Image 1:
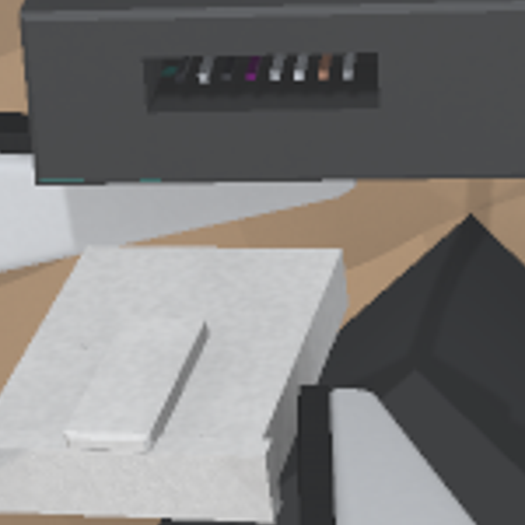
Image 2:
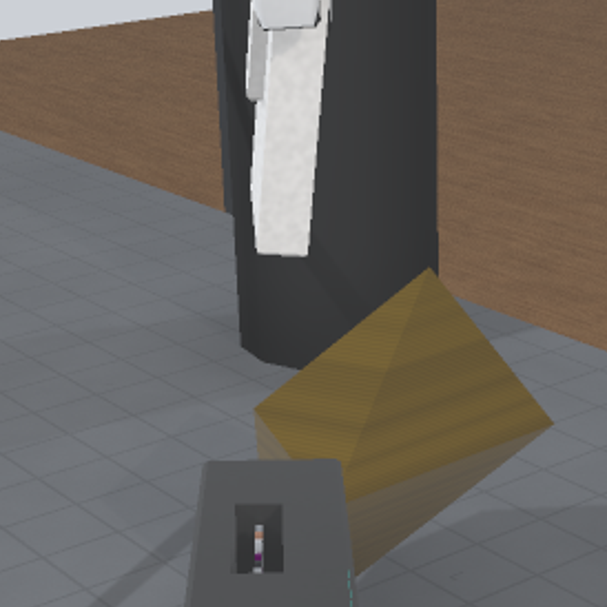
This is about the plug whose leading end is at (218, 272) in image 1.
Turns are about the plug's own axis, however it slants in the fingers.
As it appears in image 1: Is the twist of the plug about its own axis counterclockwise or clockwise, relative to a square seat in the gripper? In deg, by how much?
7° counterclockwise
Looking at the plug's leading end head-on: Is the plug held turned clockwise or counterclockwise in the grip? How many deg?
7° clockwise
